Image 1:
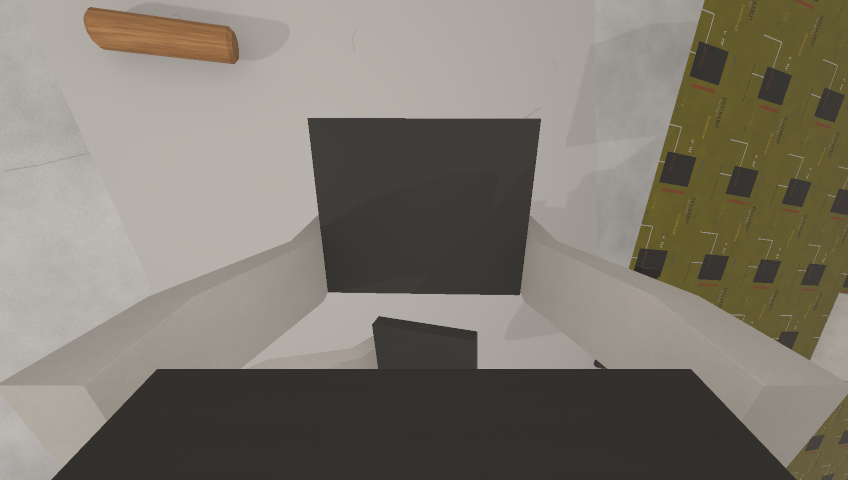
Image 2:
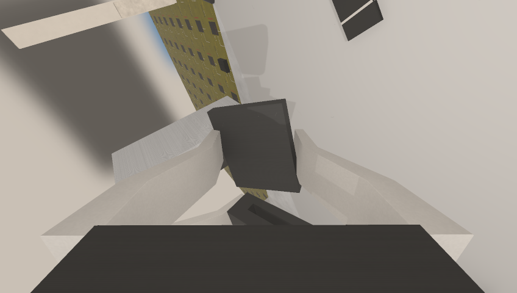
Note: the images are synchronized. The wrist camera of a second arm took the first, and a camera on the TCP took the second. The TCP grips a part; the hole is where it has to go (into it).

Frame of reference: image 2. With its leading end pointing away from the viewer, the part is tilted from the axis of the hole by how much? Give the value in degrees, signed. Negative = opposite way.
-3
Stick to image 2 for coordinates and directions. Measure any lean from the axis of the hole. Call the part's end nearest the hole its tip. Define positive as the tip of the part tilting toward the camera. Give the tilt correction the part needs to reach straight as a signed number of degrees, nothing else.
-3
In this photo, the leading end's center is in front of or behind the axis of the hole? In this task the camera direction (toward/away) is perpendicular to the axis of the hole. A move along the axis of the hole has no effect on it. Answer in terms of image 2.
Behind
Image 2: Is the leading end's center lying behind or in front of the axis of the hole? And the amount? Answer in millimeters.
Behind, 5.9 mm
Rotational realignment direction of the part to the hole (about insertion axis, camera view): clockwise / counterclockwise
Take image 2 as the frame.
clockwise
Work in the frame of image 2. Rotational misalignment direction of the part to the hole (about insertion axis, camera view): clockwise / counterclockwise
counterclockwise
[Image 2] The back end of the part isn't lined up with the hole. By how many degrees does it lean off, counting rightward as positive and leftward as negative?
-2°
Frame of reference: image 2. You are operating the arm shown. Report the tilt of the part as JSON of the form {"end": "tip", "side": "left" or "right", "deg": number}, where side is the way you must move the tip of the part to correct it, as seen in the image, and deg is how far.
{"end": "tip", "side": "left", "deg": 2}
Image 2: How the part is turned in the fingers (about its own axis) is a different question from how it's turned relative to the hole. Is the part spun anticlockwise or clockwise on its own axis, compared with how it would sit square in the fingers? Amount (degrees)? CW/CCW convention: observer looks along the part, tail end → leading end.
Clockwise, 23°
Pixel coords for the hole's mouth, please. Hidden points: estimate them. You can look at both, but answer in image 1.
(414, 276)
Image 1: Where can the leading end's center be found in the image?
(422, 327)
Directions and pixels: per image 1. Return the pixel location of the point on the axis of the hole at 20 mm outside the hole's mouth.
(414, 320)
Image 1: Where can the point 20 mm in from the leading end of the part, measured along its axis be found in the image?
(425, 364)
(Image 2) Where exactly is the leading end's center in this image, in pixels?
(267, 186)
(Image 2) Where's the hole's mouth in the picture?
(273, 219)
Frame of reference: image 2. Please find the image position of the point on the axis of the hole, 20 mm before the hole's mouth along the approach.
(268, 200)
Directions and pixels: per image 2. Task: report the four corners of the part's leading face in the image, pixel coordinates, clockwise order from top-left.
(240, 180), (301, 185), (299, 193), (236, 187)
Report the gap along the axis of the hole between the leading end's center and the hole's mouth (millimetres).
27.2 mm
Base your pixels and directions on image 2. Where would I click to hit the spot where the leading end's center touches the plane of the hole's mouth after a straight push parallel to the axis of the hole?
(273, 212)
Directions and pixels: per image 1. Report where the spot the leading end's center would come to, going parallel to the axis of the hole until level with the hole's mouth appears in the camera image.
(423, 271)
